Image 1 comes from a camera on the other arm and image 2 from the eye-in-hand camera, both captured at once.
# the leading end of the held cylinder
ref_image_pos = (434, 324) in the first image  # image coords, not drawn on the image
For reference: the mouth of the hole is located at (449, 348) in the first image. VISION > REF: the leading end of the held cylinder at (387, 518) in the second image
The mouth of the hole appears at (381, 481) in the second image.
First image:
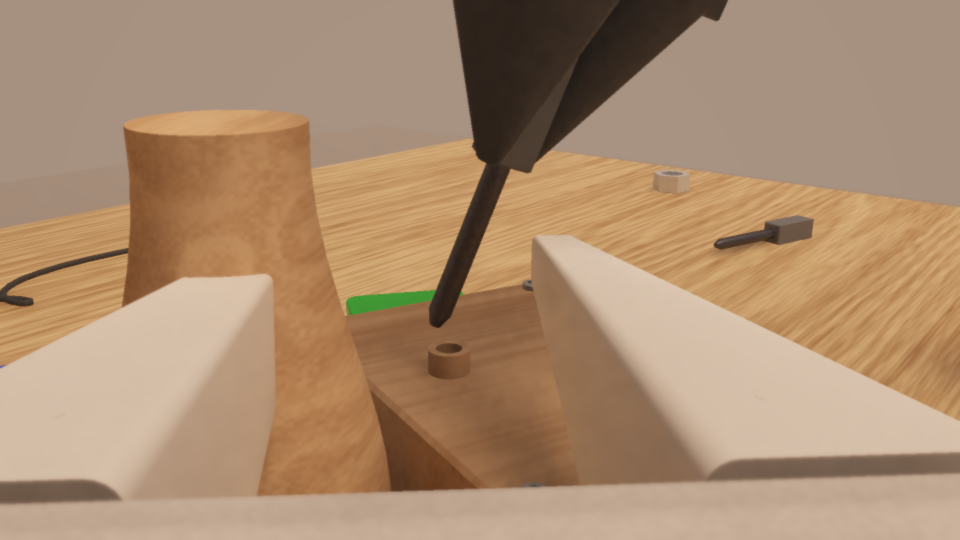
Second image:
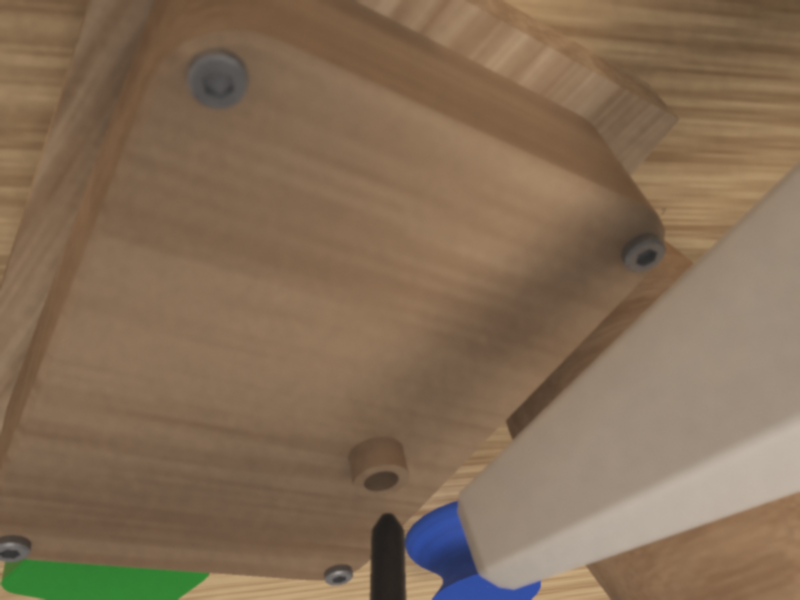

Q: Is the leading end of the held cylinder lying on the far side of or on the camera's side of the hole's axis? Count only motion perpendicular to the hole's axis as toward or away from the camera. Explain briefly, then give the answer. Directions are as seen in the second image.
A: The second image: tip at (387, 518), hole at (381, 481)
The first image: tip at (434, 324), hole at (449, 348)
Let g be the gap along the axis, d the offset away from the second image's camera, and s the offset to the right in the second image
s ≈ -0.2 mm
In the second image it looks 5.9 mm out along the axis: 0.85 g + 0.52 d = 5.9
In the first image it looks -3.1 mm across the axis (right is positive): -0.9 d - 0.43 s = -3.1
Solving: g = 4.8 mm, d = 3.5 mm
Final answer: Far side
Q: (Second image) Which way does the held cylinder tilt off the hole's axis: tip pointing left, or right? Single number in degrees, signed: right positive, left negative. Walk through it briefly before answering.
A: Tip at (387, 518)
10 mm back along its center line: (388, 566)
If it were straight, that would be at (399, 578)
The difference has a component of 9.4 px left
At about 6.71 px/mm, that's 9.4 / 6.71 = 1.4 mm
Its rear end leans asin(1.4 / 10) = 8° that way, so its tip points right
Final answer: 8
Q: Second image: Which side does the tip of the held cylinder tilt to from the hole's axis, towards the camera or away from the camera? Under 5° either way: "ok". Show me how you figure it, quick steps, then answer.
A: If it were straight, the held cylinder would be seen about 61° from end-on
It's seen about 43° from end-on
Its rear end leans 61 - 43 = 18° towards the camera, so its tip points away from the camera
Final answer: Away
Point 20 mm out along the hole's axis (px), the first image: (449, 260)
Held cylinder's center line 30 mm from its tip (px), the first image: (485, 199)
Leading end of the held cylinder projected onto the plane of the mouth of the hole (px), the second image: (382, 492)
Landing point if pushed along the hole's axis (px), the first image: (434, 345)
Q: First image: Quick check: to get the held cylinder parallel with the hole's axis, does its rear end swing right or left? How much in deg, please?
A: Left, 21°
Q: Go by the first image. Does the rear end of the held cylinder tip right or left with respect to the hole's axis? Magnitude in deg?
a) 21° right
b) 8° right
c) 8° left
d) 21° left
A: a
